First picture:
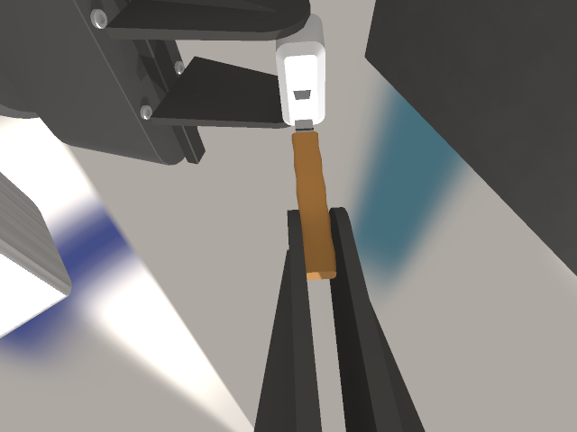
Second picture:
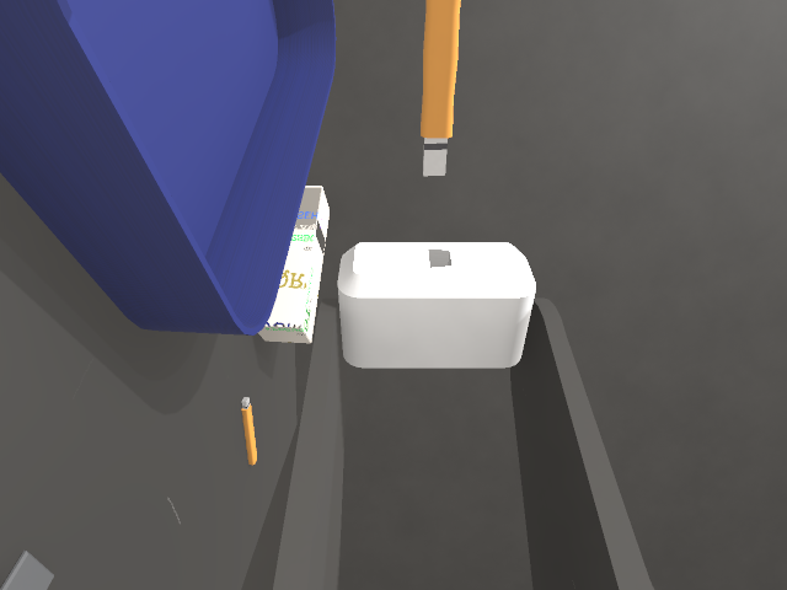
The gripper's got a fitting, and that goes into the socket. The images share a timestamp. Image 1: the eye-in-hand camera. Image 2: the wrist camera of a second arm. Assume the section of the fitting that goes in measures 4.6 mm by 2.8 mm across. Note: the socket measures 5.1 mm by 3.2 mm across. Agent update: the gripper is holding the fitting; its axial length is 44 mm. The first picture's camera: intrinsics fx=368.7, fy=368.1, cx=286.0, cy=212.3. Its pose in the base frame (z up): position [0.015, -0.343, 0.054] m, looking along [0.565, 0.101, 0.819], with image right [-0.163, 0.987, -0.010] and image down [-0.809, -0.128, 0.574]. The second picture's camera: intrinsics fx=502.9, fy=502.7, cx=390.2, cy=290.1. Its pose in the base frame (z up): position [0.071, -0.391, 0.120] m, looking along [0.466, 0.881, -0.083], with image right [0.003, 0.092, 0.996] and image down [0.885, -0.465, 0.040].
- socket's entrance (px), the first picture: (302, 95)
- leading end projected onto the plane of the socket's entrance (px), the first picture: (301, 90)
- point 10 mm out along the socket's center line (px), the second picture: (444, 195)
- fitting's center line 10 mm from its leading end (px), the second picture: (438, 88)
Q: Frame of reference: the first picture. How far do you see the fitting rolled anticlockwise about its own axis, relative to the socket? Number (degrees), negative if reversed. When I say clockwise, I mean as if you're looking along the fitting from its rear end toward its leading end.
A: -3
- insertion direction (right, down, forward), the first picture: [0.00, -0.83, 0.56]
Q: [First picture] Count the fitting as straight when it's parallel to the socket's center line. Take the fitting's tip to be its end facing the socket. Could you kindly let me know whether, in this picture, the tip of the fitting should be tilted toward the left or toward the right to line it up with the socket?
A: The tip should be tilted toward the right.
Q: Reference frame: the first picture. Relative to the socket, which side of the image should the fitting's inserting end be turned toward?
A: Right
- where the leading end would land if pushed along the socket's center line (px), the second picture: (429, 258)
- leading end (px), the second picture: (433, 170)
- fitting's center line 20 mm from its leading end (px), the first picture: (309, 182)
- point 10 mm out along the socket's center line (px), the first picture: (303, 118)
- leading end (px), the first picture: (303, 123)
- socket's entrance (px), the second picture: (439, 257)
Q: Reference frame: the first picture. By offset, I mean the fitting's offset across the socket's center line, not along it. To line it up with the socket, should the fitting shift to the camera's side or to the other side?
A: the other side
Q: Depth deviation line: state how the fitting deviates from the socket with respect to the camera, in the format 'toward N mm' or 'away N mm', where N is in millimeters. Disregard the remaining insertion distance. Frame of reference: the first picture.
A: toward 1.6 mm
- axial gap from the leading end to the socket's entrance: 13.6 mm
